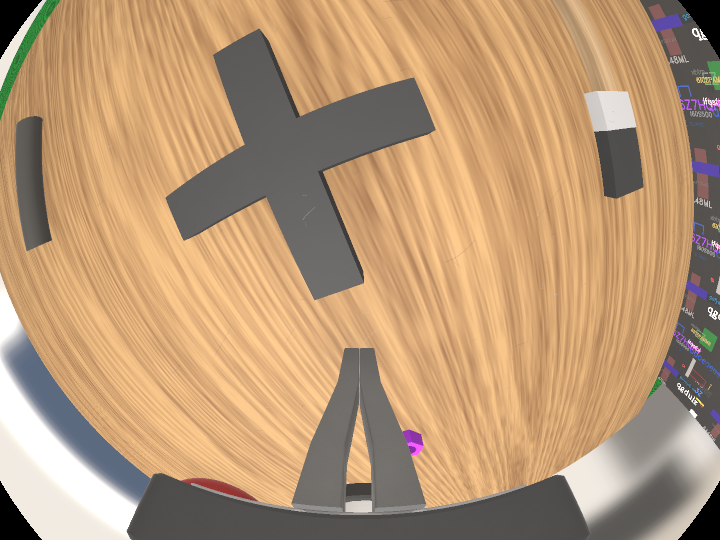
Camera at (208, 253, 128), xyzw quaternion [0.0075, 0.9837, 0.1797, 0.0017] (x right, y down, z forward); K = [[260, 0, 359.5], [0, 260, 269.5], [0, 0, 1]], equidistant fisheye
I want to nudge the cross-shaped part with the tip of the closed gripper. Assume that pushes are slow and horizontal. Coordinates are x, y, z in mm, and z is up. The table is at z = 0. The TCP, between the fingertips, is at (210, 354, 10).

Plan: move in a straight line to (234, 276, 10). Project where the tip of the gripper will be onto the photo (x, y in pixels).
(306, 228)

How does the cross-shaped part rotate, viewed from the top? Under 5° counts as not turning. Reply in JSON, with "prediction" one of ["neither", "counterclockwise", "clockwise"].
{"prediction": "neither"}

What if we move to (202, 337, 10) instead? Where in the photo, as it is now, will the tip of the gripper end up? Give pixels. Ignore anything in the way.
(372, 337)

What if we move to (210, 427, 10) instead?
(360, 429)

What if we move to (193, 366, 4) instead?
(387, 366)

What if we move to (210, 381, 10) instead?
(360, 390)
